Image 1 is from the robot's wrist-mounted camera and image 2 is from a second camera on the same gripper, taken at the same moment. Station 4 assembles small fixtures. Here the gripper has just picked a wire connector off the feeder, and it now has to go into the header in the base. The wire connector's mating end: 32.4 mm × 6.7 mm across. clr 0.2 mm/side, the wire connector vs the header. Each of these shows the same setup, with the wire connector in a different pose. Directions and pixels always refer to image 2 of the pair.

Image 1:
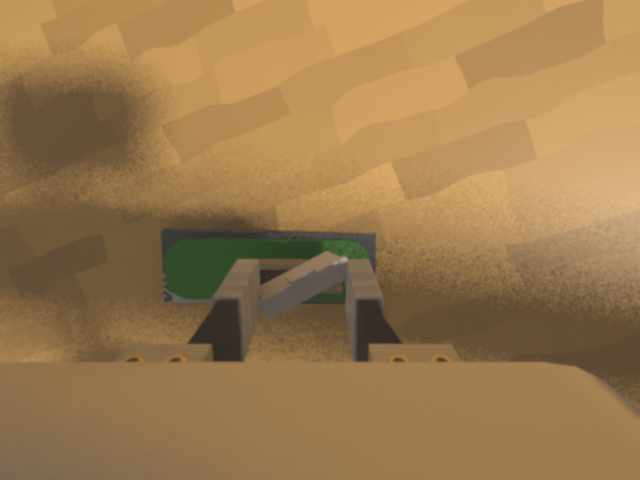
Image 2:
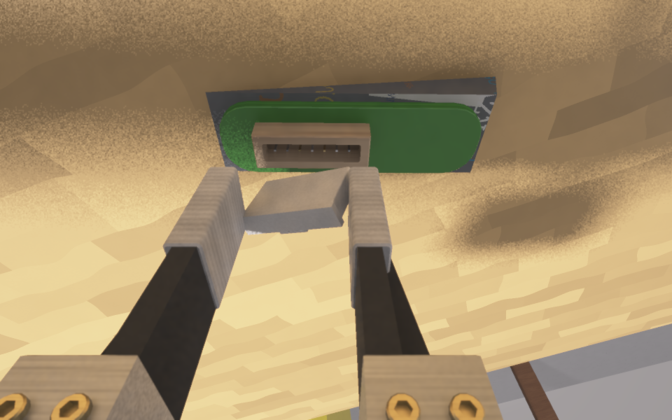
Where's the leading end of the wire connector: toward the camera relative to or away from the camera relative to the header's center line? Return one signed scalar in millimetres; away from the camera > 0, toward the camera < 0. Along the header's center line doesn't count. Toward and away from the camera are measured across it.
+3.3
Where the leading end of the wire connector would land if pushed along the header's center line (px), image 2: (311, 161)

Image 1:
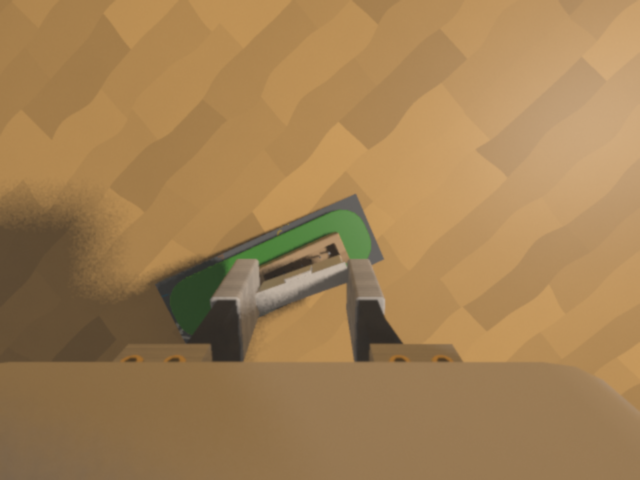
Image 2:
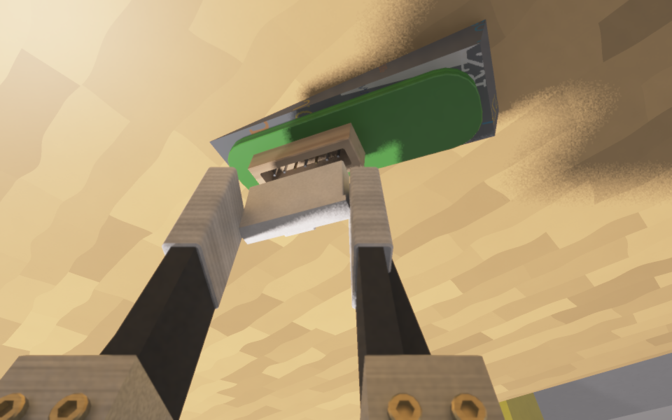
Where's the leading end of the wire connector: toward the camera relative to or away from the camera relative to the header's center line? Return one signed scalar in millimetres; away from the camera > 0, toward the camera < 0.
-2.3
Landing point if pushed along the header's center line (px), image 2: (303, 163)

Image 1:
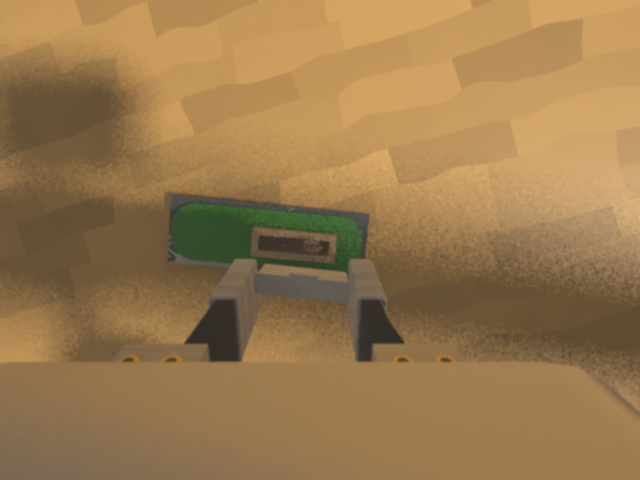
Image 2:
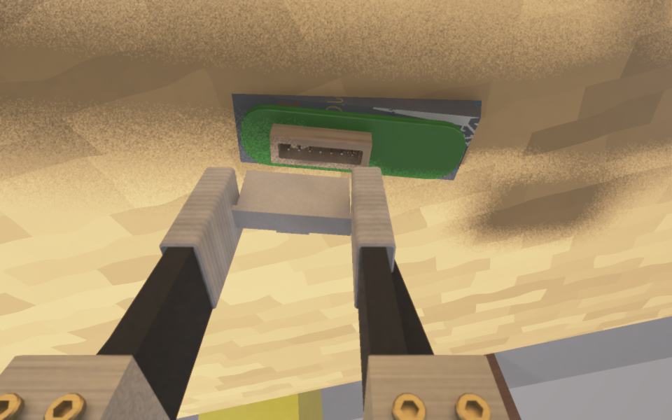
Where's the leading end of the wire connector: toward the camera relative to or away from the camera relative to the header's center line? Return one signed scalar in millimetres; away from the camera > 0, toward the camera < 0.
-8.1
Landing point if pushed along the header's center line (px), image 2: (305, 134)
